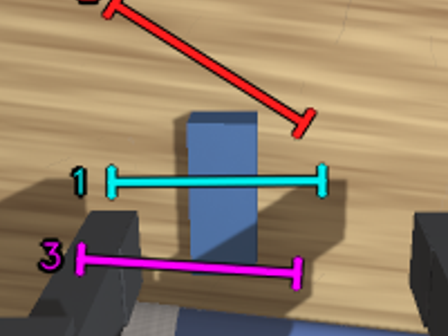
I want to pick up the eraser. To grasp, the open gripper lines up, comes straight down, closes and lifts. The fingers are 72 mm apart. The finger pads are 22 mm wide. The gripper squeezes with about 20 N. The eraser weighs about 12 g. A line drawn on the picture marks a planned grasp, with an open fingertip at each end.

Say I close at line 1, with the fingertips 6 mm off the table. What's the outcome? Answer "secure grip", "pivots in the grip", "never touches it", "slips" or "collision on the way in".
secure grip
